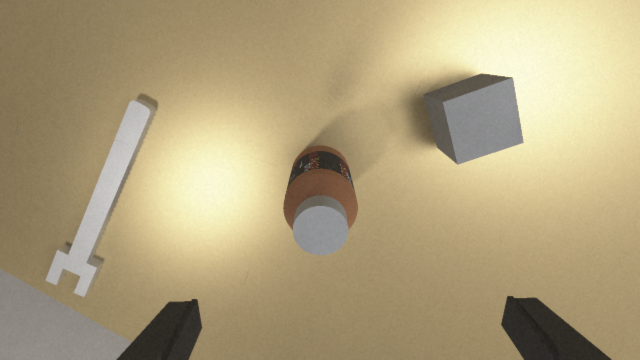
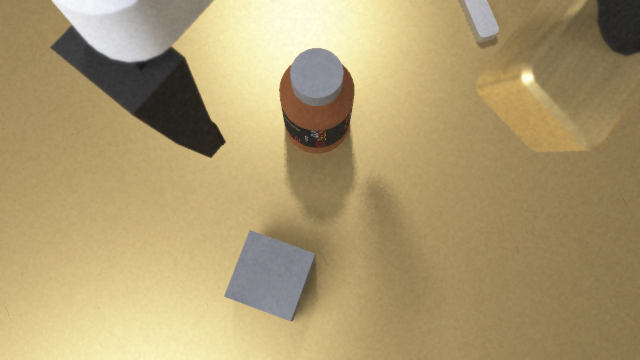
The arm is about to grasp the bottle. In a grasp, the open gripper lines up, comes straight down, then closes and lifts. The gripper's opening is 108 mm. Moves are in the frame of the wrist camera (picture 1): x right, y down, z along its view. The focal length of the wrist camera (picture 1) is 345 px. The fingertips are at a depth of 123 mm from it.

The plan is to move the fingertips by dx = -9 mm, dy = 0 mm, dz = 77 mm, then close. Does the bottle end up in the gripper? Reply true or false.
false
